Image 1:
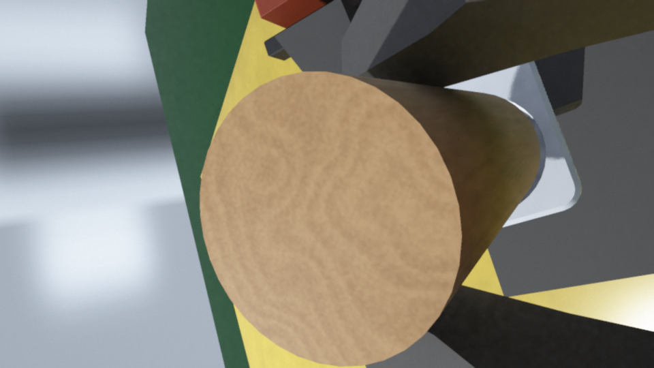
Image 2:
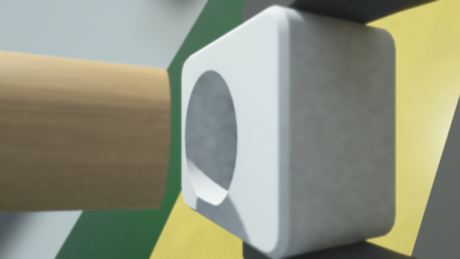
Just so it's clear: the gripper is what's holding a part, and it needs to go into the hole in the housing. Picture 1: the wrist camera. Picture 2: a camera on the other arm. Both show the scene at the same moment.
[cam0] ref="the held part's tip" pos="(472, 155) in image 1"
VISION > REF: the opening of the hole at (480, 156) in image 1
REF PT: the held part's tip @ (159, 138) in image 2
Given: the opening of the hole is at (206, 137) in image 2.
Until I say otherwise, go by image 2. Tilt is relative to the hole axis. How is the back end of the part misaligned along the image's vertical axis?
Tilted up

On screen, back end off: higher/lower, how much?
Higher, 3°

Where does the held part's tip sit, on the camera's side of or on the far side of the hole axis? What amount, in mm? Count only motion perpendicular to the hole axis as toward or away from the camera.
0.5 mm to the far side

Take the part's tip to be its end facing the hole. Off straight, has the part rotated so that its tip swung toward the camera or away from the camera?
Toward the camera
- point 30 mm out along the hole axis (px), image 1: (451, 148)
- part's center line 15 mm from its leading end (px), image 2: (84, 135)
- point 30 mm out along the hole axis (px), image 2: (60, 139)
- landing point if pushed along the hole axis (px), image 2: (205, 137)
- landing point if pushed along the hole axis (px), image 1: (481, 157)
